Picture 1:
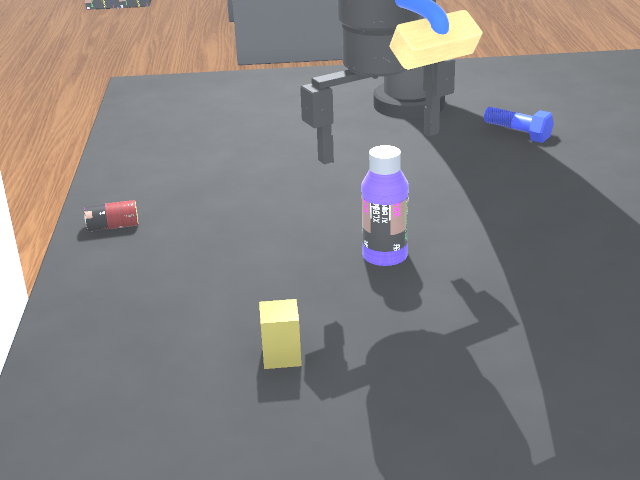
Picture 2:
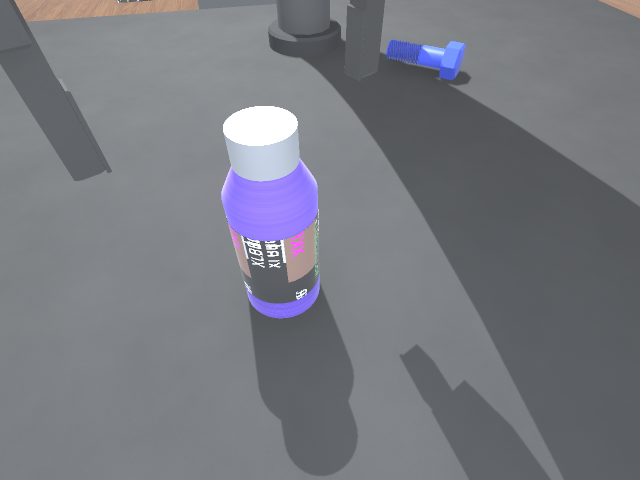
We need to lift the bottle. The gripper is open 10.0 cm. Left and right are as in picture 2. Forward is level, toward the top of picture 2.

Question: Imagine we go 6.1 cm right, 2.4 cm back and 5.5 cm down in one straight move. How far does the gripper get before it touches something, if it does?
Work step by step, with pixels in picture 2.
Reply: Path of the gripper's tip: [247, 114] to [400, 258]
Height above the table: 11.0 cm to 5.5 cm
Nothing is in the way.
Answer: All the way
